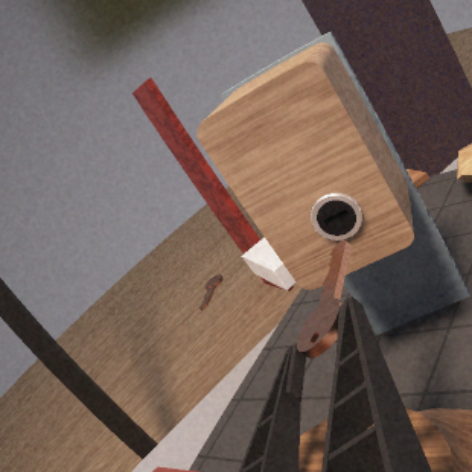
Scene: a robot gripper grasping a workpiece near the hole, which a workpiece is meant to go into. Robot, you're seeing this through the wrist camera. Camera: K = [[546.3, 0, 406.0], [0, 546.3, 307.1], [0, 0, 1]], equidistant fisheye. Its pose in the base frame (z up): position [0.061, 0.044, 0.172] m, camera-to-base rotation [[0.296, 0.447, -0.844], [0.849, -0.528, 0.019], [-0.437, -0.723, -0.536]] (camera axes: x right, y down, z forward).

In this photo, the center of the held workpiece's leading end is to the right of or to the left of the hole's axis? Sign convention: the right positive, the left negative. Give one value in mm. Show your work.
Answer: Tip at (341, 245), hole at (336, 218)
Gap along the axis ≈ 17.3 mm
Pushed straight in, it lands at (344, 223)
Its miss has a component of 8.1 px to the right
Scale that way ≈ 2.66 px/mm
Offset = 8.1 / 2.66 = 3.0 mm
Final answer: 3.0
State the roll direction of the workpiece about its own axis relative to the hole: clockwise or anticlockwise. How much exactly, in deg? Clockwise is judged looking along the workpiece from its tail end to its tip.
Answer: 17 degrees anticlockwise
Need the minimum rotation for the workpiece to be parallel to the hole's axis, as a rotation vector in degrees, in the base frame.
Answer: [-1, -3, 7]
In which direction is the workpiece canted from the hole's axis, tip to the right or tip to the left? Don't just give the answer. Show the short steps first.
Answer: Tip at (341, 245)
50 mm back along its center line: (317, 348)
If it were straight, that would be at (331, 333)
The difference has a component of 12.3 px to the left
At about 3.61 px/mm, that's 12.3 / 3.61 = 3.4 mm
Its tail end leans asin(3.4 / 50) = 4° that way, so its tip points to the right
Final answer: right
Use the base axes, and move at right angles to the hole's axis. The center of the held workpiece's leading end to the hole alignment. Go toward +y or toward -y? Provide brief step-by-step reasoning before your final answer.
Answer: Move to the right ≈ -3.1 mm, along [0.23, 0.77, -0.59]
Move away from the viewer ≈ -1.6 mm, along [-0.17, -0.57, -0.81]
y: -3.1 × 0.77 + -1.6 × -0.57 = -1.5 mm
Final answer: -y
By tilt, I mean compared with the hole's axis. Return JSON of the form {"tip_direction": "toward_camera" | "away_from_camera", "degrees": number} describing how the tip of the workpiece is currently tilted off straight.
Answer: {"tip_direction": "toward_camera", "degrees": 7}
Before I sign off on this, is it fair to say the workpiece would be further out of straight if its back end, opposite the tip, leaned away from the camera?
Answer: Yes
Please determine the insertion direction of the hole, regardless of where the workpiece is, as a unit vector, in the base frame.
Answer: [-0.96, 0.28, 0.00]
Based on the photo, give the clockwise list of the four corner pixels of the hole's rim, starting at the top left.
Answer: (323, 220), (345, 209), (349, 216), (327, 226)
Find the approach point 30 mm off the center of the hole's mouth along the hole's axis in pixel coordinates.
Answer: (330, 258)
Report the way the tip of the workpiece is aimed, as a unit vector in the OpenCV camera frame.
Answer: [0.04, -0.66, 0.75]
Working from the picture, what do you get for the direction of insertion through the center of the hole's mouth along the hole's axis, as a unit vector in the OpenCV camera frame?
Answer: [-0.04, -0.58, 0.82]
